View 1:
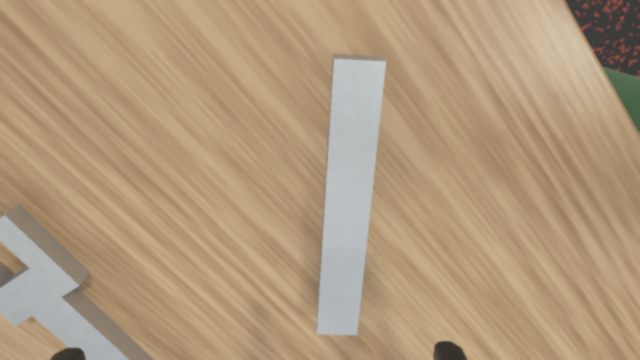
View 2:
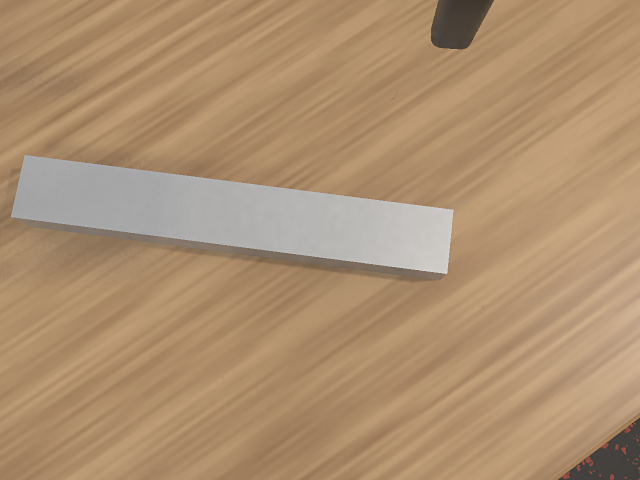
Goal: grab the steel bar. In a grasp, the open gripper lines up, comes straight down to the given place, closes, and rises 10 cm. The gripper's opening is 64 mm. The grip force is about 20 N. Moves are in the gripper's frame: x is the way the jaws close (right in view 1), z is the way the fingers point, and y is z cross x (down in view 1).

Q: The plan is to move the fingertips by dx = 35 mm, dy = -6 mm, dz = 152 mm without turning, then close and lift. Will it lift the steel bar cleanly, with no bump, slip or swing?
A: No.
